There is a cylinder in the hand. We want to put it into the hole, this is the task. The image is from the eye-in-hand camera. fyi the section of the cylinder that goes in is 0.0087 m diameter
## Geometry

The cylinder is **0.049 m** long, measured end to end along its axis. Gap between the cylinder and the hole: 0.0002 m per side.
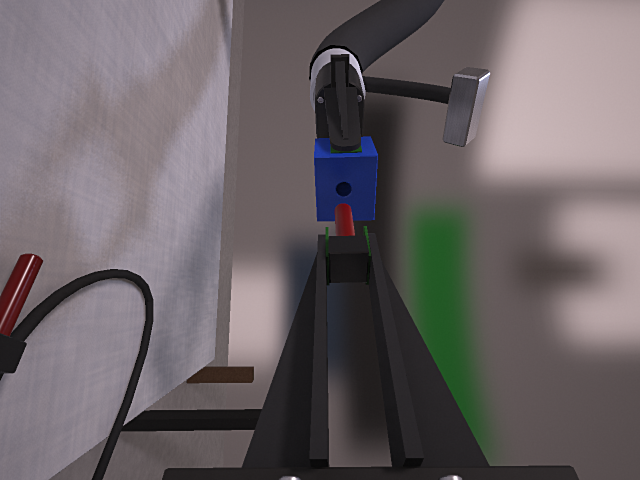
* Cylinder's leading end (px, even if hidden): (342,209)
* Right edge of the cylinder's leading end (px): (349,209)
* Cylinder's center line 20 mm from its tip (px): (344,229)
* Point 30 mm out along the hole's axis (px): (346,214)
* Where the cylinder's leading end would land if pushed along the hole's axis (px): (340,188)
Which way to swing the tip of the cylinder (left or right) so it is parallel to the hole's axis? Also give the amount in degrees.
0°
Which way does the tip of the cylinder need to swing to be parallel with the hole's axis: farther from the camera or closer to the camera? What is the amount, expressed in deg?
0°
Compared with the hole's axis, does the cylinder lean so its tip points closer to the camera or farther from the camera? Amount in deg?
0°
